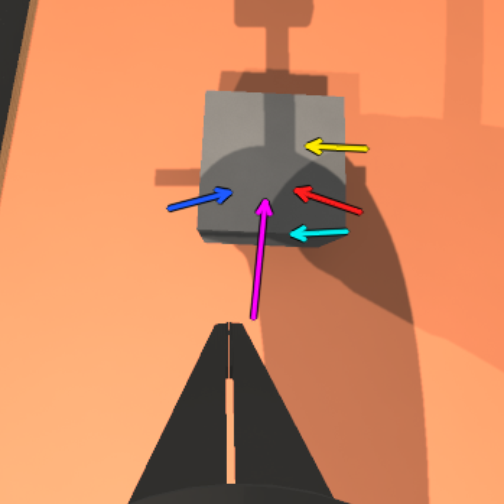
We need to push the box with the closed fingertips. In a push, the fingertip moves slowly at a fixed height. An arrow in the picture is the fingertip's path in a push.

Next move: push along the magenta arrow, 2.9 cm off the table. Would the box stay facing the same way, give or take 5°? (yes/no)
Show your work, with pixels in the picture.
The push goes from [253, 317] to [265, 201].
In the picture, it goes mostly up.
The center of mass is at [267, 177].
The push's line passes through the center of mass.
Pushing up, through the center of mass, slides it with almost no turn.
Answer: yes
